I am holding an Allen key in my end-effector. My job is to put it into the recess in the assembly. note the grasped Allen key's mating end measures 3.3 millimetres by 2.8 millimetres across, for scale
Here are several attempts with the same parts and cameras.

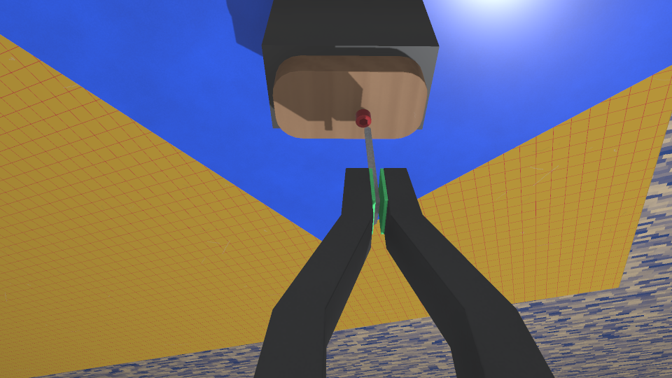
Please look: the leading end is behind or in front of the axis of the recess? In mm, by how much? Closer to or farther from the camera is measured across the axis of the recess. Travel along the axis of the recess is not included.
Behind, 2.9 mm

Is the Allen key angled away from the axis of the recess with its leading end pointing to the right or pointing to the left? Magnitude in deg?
Left, 1.4 deg

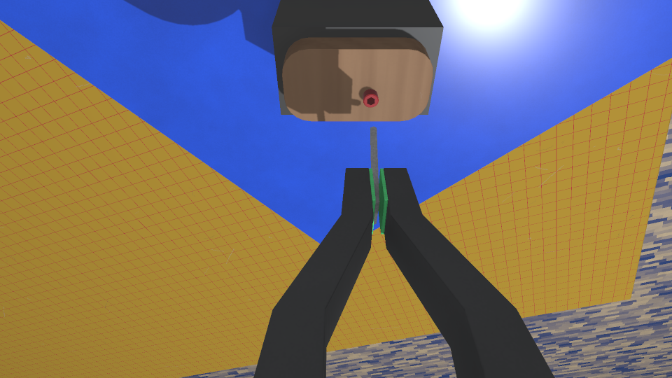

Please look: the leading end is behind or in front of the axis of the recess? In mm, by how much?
Behind, 7.9 mm

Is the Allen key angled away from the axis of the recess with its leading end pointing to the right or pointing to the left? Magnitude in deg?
Right, 3.9 deg

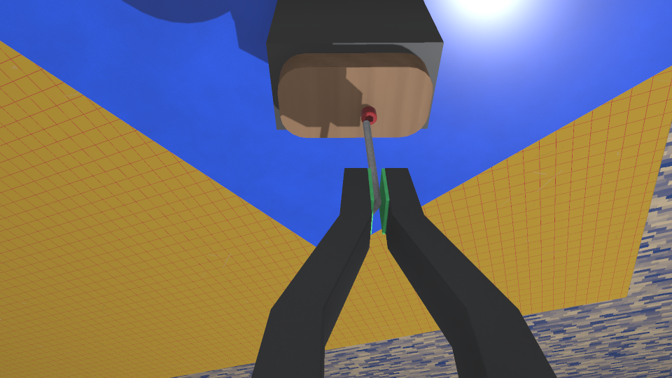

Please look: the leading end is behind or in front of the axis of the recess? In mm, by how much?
Behind, 0.1 mm

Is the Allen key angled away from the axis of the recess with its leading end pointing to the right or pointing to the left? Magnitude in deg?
Left, 0.8 deg

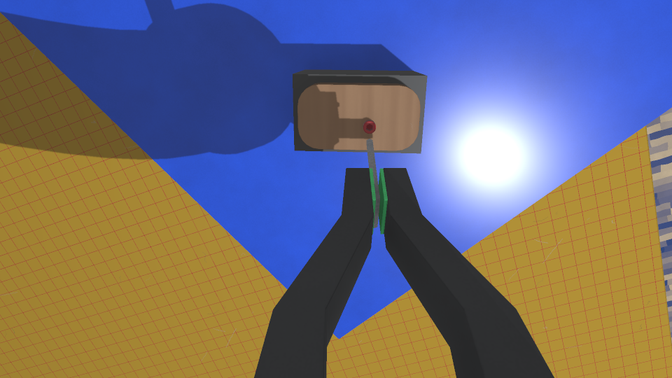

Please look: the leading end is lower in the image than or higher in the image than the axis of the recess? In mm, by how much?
Higher, 0.1 mm

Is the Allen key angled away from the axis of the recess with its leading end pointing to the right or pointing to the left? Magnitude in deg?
Left, 2.8 deg

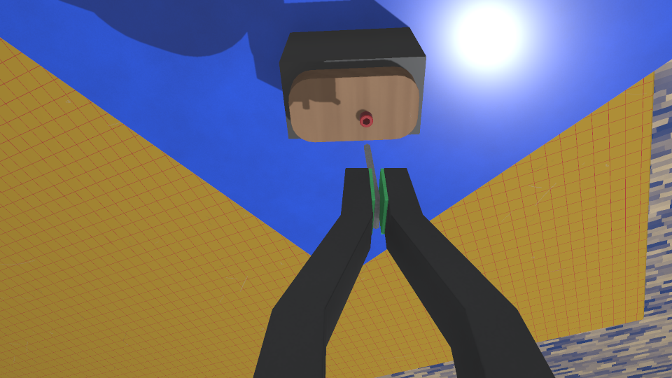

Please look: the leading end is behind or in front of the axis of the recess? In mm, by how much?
In front, 0.4 mm

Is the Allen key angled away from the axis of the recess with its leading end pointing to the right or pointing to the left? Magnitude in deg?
Left, 1.5 deg

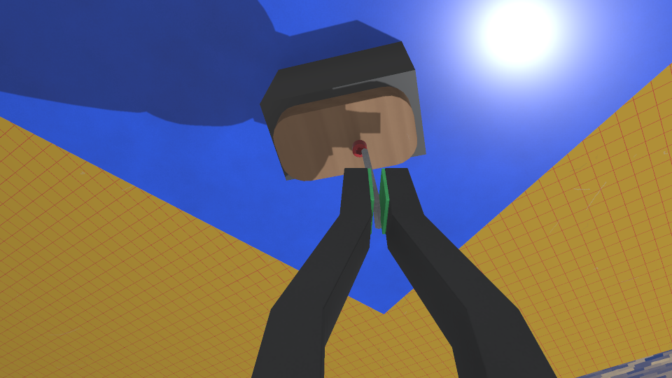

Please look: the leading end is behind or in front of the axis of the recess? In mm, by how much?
In front, 0.3 mm

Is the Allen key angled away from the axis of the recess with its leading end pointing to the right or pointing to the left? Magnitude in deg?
Left, 4.3 deg

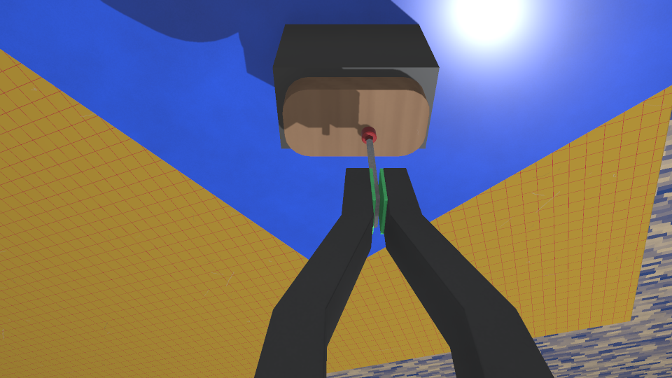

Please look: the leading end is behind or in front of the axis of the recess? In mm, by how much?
0.0 mm

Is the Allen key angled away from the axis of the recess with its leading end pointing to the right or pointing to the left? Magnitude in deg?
0.0 deg

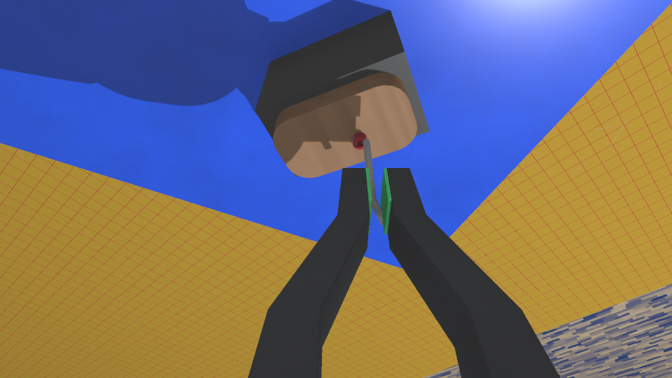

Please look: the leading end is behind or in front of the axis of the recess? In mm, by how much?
In front, 2.3 mm

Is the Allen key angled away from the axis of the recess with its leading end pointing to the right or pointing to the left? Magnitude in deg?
0.0 deg
